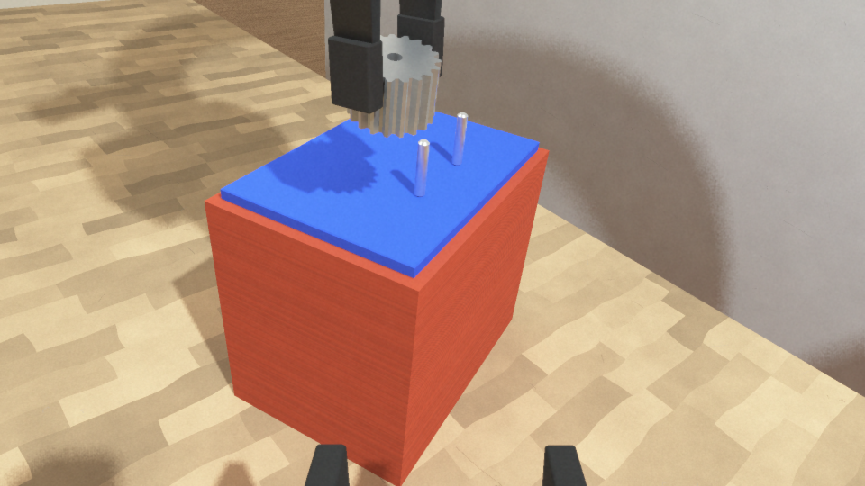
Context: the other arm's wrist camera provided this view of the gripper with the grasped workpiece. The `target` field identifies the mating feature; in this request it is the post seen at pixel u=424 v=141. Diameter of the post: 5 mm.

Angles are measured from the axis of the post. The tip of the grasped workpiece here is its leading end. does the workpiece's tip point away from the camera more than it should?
yes

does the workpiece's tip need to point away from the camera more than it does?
no

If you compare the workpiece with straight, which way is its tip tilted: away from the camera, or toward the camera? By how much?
Away from the camera, 11 degrees

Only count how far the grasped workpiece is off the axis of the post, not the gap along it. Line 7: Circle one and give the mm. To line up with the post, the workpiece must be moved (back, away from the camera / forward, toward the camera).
Back, away from the camera, 21.4 mm

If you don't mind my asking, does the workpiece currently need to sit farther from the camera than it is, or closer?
farther

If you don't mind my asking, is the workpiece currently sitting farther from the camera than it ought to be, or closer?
closer

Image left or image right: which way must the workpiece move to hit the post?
Image right

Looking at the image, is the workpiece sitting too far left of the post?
Yes
